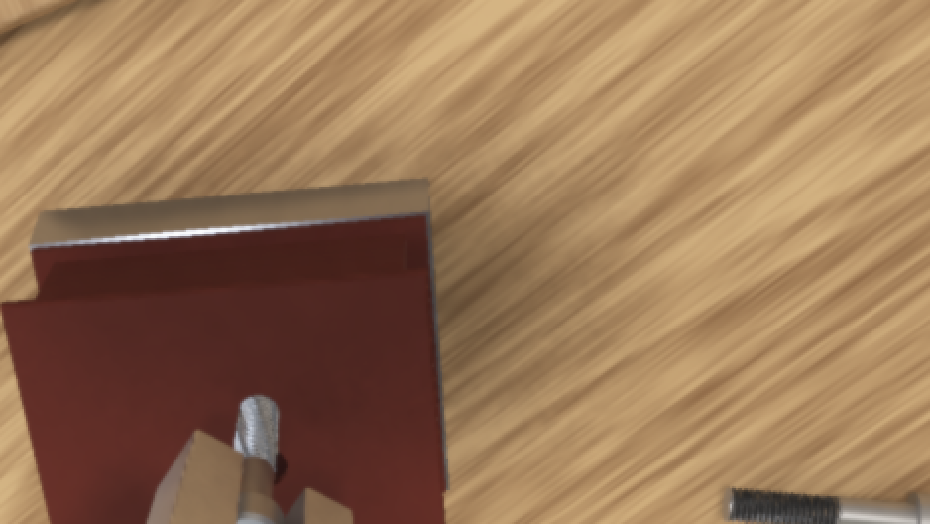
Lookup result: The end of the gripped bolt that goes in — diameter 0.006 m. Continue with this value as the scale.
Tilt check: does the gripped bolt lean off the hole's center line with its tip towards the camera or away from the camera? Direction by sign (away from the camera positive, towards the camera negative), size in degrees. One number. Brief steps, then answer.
If it were straight, the gripped bolt would be seen about 29° from end-on
It's seen about 29° from end-on
Its tail end leans 29 - 29 = 0°
Answer: 0
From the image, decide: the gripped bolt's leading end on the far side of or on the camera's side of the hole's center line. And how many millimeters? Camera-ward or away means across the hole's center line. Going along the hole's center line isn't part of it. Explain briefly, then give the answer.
Tip at [258, 412], hole at [264, 466]
Gap along the axis ≈ 4.0 mm
Pushed straight in, it lands at [261, 399]
Its miss has a component of 65.6 px towards the camera
Scale that way ≈ 5.77 px/mm
Offset = 65.6 / 5.77 = 11.4 mm
Answer: 11.4 mm to the camera's side
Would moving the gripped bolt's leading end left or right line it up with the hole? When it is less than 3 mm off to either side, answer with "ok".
ok
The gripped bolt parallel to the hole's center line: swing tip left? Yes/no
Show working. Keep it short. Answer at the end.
Tip at [258, 412]
20 mm back along its center line: [252, 483]
If it were straight, that would be at [245, 481]
The difference has a component of 7.6 px right
At about 7.36 px/mm, that's 7.6 / 7.36 = 1.0 mm
Its tail end leans asin(1.0 / 20) = 3° that way, so its tip points left
Answer: No
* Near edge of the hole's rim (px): [268, 447]
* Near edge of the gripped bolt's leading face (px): [261, 395]
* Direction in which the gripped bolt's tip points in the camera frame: [0.02, -0.53, 0.85]
